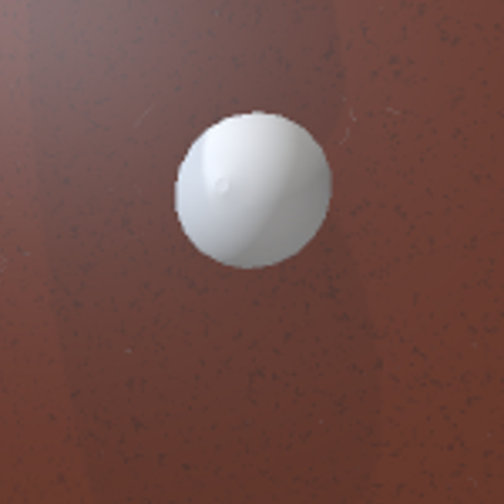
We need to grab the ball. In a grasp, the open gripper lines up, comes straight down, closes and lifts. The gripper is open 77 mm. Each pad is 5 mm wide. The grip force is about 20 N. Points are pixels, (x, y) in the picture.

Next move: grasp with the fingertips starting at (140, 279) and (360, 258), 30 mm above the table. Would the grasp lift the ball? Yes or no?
No
